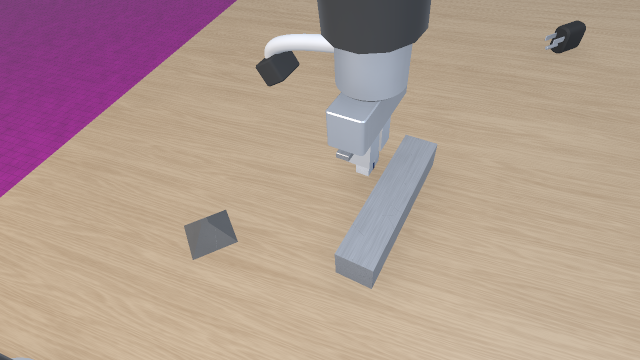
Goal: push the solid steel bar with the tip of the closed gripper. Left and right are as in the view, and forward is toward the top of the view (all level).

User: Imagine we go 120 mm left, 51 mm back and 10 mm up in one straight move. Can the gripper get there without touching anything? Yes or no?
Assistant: Yes
